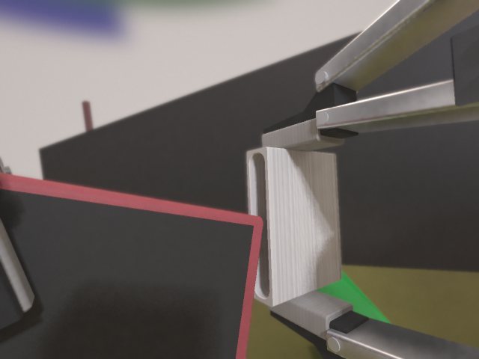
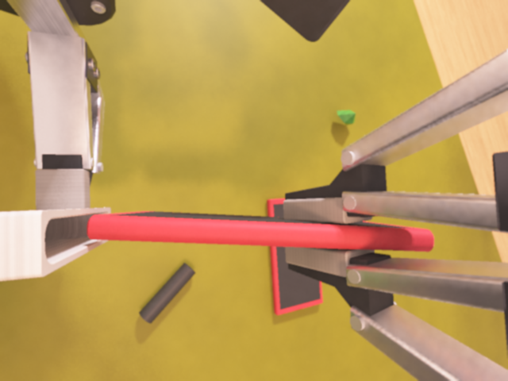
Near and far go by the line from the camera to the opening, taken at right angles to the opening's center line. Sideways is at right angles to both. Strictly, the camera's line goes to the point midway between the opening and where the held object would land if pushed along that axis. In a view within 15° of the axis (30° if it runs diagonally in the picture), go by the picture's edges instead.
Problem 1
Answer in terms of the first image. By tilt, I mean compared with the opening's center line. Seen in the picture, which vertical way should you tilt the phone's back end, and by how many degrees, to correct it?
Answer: Down, 13.3°
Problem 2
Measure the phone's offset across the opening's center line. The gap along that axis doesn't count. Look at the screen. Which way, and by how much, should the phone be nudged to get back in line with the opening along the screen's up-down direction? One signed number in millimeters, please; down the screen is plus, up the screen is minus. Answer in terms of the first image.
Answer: -24 mm
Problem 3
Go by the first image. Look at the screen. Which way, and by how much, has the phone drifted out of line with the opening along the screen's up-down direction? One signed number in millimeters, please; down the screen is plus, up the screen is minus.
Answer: +24 mm
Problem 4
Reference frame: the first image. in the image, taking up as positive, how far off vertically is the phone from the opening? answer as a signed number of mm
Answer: -24 mm
